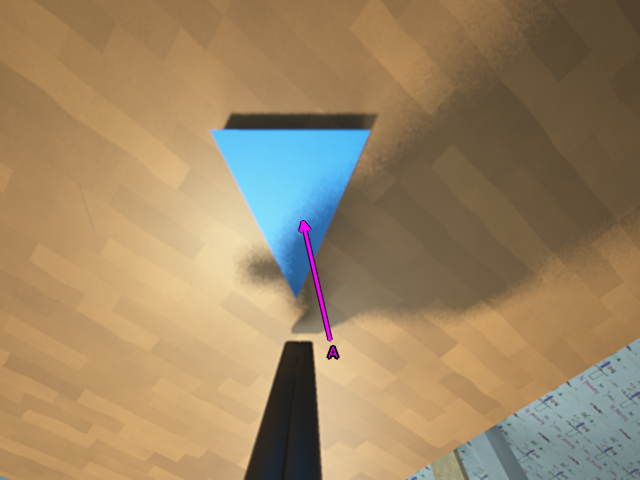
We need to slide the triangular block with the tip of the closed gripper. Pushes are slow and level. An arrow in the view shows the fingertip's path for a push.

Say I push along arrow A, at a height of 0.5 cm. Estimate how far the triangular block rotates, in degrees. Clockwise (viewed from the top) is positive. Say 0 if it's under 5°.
27
